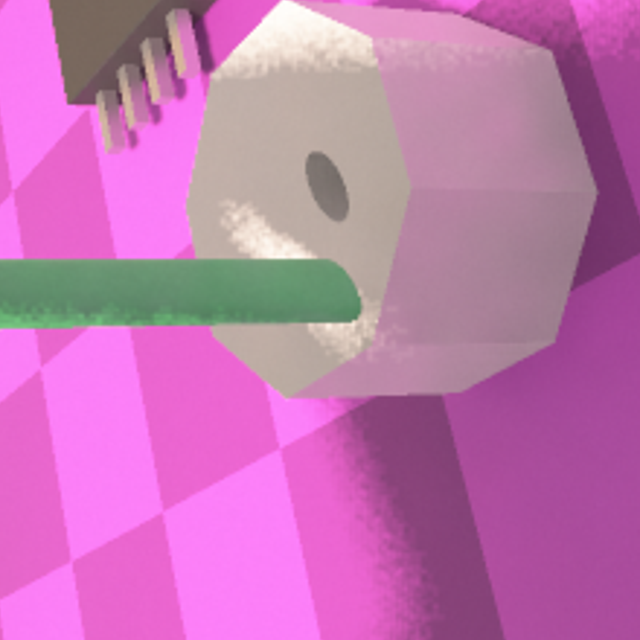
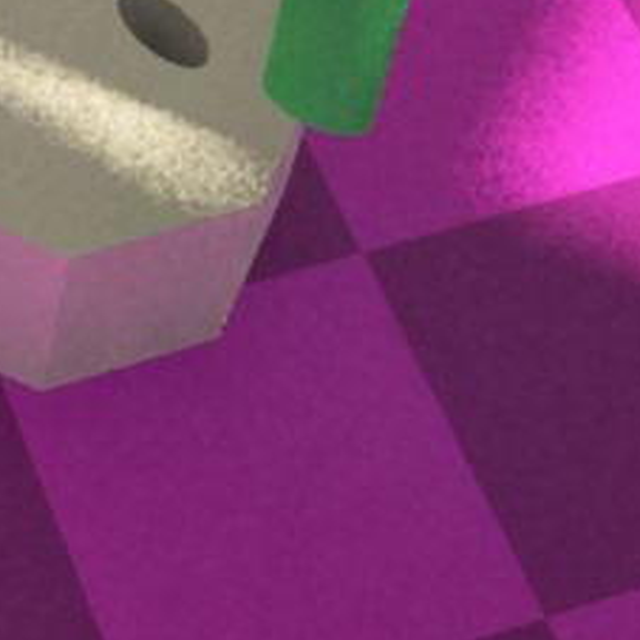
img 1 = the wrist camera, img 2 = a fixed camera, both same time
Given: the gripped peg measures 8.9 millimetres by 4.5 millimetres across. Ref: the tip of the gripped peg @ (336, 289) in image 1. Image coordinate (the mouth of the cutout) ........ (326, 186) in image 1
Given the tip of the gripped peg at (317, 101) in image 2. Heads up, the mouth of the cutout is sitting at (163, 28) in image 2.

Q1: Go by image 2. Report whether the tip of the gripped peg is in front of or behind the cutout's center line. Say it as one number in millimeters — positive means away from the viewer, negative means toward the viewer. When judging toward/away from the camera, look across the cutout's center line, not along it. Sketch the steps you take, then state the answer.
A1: Image 2: tip at (317, 101), cutout at (163, 28)
Image 1: tip at (336, 289), cutout at (326, 186)
Let g be the gap along the axis, d the offset away from image 2's camera, and s the offset to the right in image 2
s ≈ 12.8 mm
In image 2 it looks -2.8 mm out along the axis: 0.58 g + 0.82 d - 0.04 s = -2.8
In image 1 it looks -1.2 mm out along the axis: 0.82 g - 0.1 d - 0.56 s = -1.2
Solving: g = 6.4 mm, d = -7.3 mm
Final answer: -7.3
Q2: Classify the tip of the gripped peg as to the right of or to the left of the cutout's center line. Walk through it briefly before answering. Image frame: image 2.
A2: Tip at (317, 101), cutout at (163, 28)
Gap along the axis ≈ 6.4 mm
Pushed straight in, it lands at (302, 146)
Its miss has a component of 165.6 px to the right
Scale that way ≈ 12.96 px/mm
Offset = 165.6 / 12.96 = 12.8 mm
Final answer: right
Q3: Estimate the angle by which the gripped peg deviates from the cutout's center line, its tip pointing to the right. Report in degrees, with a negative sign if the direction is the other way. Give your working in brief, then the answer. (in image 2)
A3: Tip at (317, 101)
10 mm back along its center line: (336, 27)
If it were straight, that would be at (342, 27)
The difference has a component of 5.4 px to the left
At about 14.19 px/mm, that's 5.4 / 14.19 = 0.4 mm
Its tail end leans asin(0.4 / 10) = 2° that way, so its tip points to the right
Final answer: 2
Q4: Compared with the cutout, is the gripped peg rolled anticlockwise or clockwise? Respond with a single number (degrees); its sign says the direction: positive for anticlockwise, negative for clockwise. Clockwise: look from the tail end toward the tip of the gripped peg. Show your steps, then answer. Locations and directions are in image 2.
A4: Across its tip, its midline runs from (265, 76) to (370, 127)
Matched to the cutout, that would run from (274, 65) to (361, 138)
So it's rolled about 17° anticlockwise
Final answer: 17
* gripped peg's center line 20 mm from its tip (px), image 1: (136, 292)
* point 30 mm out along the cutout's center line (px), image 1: (50, 177)
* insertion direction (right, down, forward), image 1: [0.91, 0.01, 0.41]
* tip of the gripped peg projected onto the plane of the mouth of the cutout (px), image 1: (393, 289)
